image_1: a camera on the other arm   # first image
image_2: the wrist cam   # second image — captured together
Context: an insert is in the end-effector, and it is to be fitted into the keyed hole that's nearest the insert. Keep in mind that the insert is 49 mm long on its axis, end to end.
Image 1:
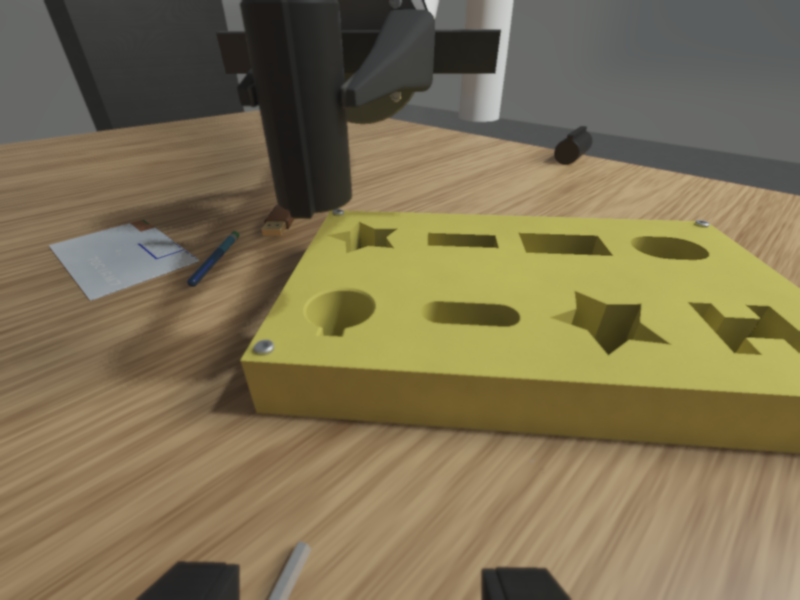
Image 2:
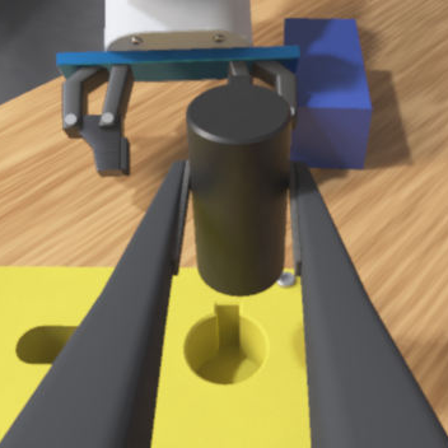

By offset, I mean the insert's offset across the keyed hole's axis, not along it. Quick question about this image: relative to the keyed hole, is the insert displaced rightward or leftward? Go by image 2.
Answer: It's displaced rightward.

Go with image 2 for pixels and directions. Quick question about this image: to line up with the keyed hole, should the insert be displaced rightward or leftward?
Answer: It should be displaced leftward.

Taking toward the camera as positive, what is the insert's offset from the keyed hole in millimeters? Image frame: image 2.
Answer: 2 mm

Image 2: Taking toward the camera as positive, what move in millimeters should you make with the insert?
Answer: -2 mm
